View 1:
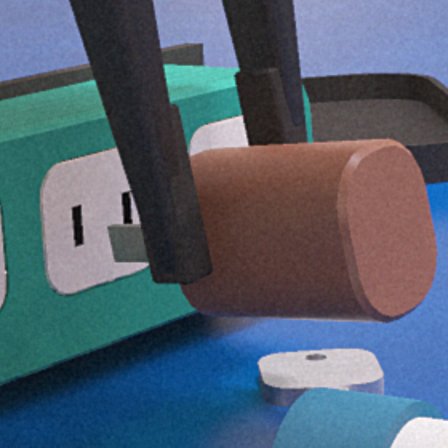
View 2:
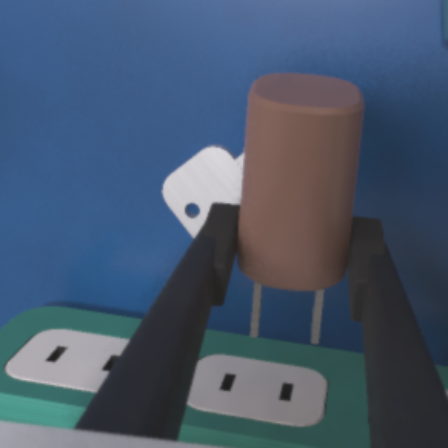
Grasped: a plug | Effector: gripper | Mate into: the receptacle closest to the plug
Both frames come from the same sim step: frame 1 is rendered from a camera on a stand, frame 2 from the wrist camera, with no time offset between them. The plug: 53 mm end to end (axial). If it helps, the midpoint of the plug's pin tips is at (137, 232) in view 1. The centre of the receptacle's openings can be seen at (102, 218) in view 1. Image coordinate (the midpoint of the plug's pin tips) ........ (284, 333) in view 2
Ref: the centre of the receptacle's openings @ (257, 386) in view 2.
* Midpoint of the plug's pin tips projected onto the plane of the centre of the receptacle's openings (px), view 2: (279, 390)

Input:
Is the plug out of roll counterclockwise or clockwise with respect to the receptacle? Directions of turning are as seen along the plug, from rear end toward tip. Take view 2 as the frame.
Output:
Counterclockwise

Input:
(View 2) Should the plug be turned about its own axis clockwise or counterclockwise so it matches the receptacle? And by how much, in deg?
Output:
Clockwise, 5 degrees
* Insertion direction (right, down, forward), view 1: [-0.71, -0.04, 0.71]

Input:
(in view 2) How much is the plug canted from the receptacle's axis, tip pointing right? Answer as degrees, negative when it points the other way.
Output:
0
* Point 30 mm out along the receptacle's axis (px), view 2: (270, 251)

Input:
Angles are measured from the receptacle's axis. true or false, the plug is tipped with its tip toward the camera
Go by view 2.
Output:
false
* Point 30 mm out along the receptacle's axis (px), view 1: (232, 236)
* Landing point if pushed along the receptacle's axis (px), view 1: (84, 224)

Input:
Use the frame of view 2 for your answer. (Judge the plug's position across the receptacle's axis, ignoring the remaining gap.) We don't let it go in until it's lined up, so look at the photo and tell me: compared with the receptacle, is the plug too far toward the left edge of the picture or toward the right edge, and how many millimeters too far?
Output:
Toward the right edge, 4.8 mm

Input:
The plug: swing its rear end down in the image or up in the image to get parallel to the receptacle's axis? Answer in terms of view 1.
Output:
Down

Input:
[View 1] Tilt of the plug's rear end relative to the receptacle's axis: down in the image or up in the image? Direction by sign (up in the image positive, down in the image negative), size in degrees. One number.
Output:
6
